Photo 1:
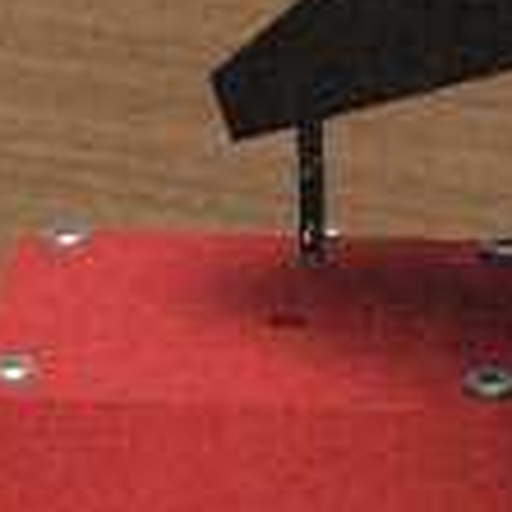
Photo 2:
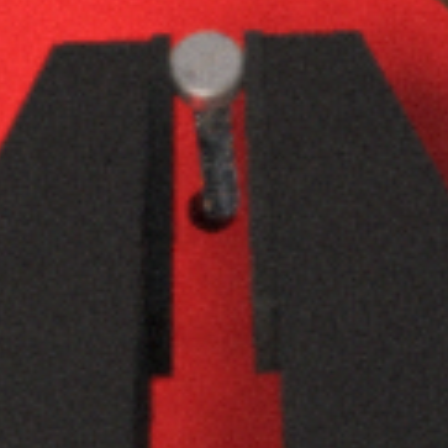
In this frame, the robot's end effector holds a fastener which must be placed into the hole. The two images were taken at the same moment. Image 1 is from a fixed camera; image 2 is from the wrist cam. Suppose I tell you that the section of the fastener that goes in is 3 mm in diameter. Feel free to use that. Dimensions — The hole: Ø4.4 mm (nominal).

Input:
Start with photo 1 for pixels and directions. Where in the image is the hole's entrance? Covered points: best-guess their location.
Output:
(286, 321)

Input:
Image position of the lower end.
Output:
(312, 263)

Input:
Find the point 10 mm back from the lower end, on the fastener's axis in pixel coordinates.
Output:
(310, 169)

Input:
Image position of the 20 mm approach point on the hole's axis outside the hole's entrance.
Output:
(290, 135)

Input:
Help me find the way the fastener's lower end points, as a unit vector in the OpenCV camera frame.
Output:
[0.07, 0.88, 0.46]

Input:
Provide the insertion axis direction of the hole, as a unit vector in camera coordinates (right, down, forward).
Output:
[0.03, 0.88, 0.48]

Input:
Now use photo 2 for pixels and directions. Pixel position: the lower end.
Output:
(221, 203)

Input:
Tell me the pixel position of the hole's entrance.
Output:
(212, 209)

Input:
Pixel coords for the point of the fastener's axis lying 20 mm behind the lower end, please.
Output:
(208, 78)

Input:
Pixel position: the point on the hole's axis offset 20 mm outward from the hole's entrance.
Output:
(203, 98)

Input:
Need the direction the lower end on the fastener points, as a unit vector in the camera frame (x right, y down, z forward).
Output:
[0.04, 0.55, 0.83]

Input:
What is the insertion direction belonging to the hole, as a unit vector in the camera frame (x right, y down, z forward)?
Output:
[0.03, 0.52, 0.85]

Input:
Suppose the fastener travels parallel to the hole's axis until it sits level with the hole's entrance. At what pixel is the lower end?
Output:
(223, 238)

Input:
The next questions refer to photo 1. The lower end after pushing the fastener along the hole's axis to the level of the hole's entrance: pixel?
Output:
(311, 325)

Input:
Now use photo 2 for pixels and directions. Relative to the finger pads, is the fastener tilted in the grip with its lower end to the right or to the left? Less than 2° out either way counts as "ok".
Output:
ok

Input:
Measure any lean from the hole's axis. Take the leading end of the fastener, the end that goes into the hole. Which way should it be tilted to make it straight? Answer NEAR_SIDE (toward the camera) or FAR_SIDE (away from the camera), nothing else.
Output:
FAR_SIDE

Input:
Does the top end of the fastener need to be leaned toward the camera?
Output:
Yes

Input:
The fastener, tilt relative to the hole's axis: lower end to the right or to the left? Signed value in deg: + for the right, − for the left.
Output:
0.9

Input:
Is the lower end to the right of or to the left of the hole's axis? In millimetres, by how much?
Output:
Right, 0.8 mm

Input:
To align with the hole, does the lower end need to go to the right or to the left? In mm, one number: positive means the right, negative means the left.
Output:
-0.8

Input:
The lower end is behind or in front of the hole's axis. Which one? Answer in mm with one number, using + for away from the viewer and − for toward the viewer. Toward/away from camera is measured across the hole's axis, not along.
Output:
-2.7

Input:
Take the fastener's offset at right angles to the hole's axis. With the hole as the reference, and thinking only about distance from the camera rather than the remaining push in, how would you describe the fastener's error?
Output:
Closer to the camera than the target
